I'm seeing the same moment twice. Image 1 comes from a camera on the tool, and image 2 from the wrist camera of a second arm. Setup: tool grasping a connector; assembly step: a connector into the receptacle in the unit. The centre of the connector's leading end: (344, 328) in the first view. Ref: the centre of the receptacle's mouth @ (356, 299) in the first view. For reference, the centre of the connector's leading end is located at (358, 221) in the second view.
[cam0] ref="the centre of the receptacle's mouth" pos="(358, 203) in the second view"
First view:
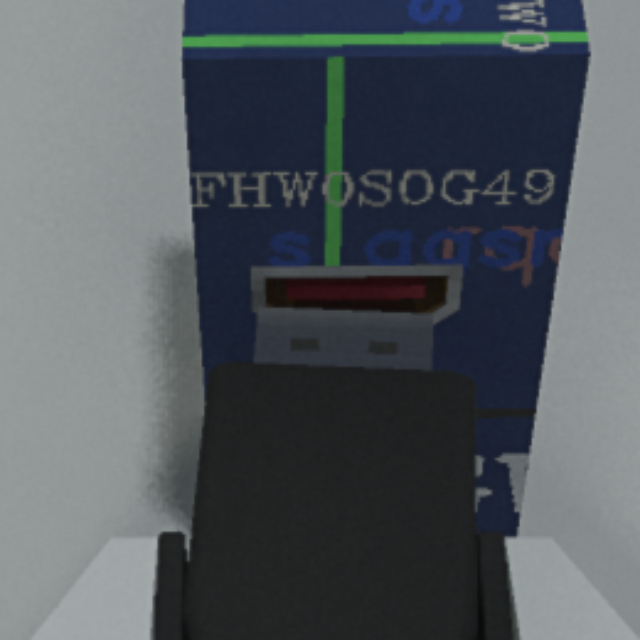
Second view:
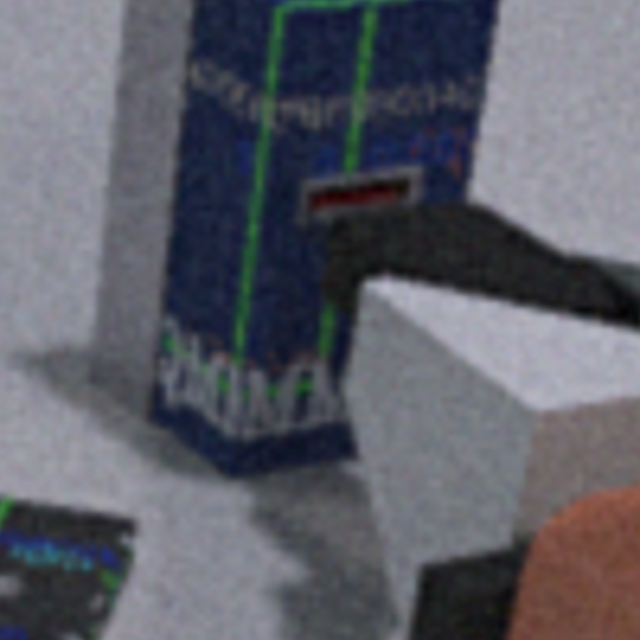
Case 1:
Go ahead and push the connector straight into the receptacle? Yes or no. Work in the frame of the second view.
No. Swing the connector's rear end 3 degrees to the far side, pivoting on its tip. Move the connector 1.7 mm toward the top of the picture. Then slide it straight in.
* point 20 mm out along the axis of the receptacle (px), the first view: (362, 489)
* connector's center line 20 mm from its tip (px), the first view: (335, 517)
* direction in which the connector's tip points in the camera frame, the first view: [0.06, -0.82, 0.57]
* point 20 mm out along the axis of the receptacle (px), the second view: (460, 265)
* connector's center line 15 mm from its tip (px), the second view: (428, 268)
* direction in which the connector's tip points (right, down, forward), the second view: [-0.40, -0.50, 0.77]
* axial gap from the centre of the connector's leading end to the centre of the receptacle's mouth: 1.8 mm
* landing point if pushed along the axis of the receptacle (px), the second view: (349, 216)
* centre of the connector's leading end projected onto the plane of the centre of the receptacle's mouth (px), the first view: (344, 313)
